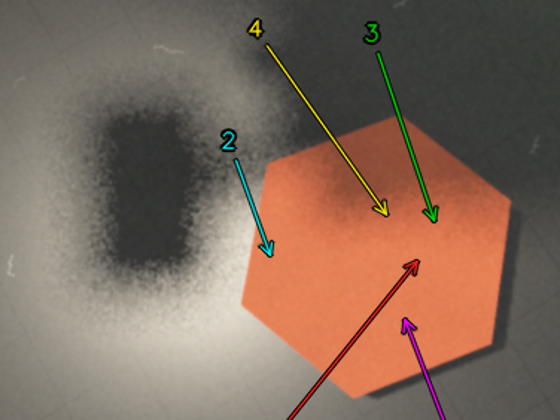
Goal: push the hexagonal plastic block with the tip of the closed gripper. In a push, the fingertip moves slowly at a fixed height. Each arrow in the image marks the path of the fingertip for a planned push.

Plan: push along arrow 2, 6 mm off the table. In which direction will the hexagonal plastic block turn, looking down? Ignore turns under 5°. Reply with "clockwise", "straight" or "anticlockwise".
anticlockwise
